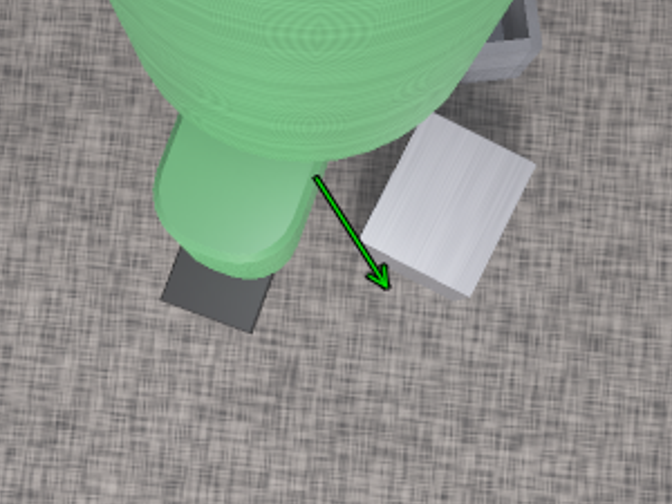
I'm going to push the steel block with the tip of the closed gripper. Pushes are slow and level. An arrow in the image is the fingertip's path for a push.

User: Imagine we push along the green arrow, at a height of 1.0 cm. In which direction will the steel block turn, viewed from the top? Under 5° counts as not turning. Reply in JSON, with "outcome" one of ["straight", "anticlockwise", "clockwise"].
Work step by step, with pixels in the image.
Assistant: The push goes from [316, 178] to [386, 286].
In the image, it goes mostly down.
The center of mass is at [440, 208].
The push's line passes left of the center of mass.
Pushing down, left of the center of mass, turns it counterclockwise.
Answer: {"outcome": "anticlockwise"}
